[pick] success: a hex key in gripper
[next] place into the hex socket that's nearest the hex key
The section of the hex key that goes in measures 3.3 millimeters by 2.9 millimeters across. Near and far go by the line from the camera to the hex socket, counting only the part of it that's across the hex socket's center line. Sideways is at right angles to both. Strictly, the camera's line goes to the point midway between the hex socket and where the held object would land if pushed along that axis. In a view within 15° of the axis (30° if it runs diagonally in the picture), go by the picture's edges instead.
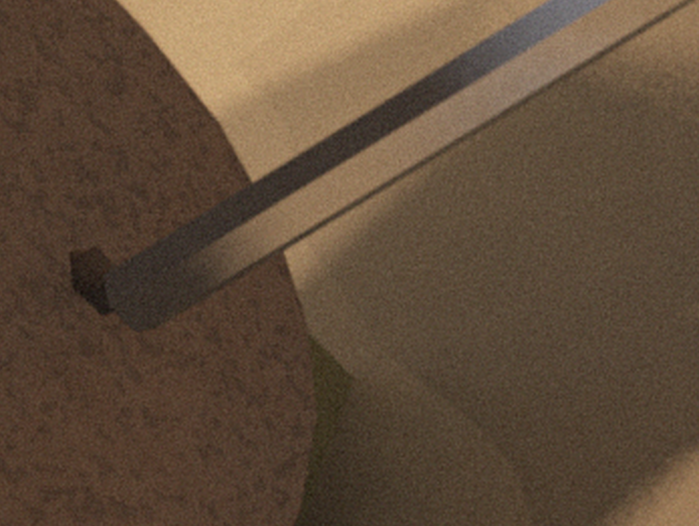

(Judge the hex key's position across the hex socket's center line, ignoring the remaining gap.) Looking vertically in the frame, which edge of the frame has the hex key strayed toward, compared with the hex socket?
The bottom edge
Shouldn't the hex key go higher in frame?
Yes
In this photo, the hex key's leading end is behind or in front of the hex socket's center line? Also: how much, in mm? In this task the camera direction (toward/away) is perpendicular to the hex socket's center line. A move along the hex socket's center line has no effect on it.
in front, 2.4 mm
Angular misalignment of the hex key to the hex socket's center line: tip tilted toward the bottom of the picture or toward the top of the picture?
down
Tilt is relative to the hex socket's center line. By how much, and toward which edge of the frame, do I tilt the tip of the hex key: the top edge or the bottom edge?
4° toward the top edge
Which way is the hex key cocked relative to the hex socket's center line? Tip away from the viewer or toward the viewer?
toward
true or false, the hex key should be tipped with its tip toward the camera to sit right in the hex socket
false
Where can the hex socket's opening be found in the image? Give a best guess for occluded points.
(98, 280)
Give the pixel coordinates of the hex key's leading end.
(127, 303)
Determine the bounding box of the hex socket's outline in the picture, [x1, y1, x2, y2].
[69, 246, 127, 315]
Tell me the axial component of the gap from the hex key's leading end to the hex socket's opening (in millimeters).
2.4 mm
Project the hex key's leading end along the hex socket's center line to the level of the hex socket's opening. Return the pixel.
(85, 324)
